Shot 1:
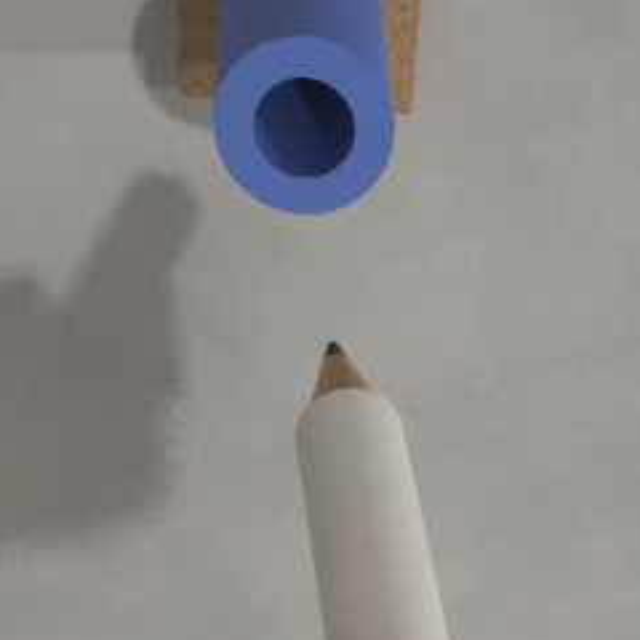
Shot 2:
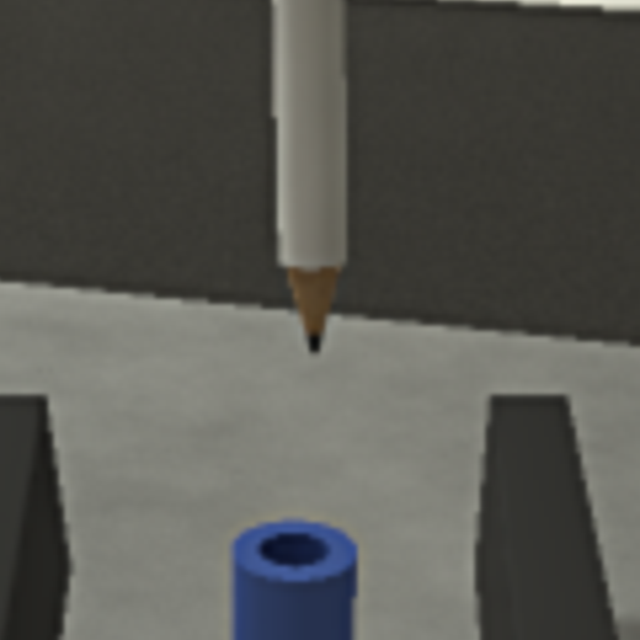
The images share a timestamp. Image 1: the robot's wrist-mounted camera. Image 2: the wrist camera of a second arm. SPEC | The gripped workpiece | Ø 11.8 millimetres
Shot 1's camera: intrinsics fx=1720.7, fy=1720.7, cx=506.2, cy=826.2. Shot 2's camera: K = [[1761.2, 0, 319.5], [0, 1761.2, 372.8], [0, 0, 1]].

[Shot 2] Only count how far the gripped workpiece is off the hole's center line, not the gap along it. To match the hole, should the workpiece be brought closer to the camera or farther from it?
Closer

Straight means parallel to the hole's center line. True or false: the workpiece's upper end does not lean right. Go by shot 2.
true

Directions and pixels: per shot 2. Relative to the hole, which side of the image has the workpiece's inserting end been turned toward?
Right

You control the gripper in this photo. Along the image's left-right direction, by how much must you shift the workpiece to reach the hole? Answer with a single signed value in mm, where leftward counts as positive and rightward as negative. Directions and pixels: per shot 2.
+2.9 mm

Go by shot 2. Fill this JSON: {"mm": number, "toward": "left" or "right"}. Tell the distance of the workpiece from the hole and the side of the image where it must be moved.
{"mm": 2.9, "toward": "left"}

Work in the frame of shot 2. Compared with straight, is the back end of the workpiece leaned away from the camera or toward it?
Away from the camera

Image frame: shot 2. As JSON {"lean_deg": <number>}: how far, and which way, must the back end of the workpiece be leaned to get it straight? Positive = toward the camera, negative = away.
{"lean_deg": 6}
